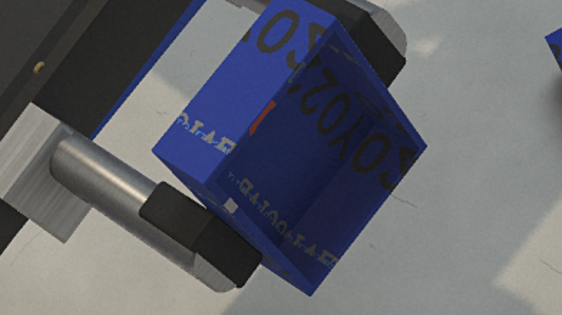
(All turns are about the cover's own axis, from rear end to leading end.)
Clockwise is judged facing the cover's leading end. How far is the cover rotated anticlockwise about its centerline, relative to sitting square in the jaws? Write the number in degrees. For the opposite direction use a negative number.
-3

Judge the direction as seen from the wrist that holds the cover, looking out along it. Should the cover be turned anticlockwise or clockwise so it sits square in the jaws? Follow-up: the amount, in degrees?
3° clockwise
